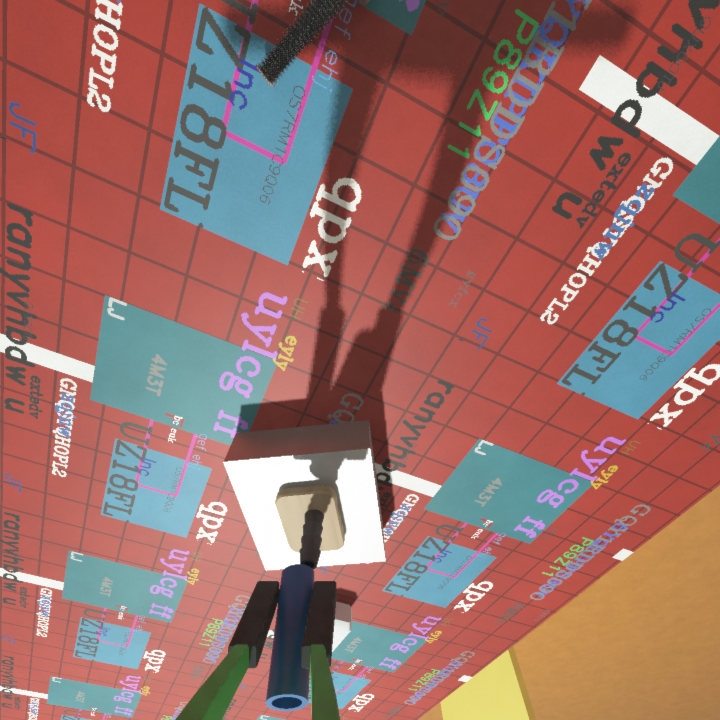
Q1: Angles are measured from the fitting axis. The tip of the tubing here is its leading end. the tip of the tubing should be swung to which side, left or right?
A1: right
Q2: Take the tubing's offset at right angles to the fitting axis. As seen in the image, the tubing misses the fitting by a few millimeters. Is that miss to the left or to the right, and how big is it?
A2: To the left, 4 mm
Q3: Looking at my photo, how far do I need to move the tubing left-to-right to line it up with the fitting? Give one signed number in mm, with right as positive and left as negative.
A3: +4 mm
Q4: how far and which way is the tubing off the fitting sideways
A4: 4 mm left
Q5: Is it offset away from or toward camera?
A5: Away
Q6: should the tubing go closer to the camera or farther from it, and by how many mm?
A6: closer to the camera, 3 mm
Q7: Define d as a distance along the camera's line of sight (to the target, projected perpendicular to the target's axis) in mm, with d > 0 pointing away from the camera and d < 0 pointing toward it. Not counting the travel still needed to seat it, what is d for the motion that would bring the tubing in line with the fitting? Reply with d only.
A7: -3
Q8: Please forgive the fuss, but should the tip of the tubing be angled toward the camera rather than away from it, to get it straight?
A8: No
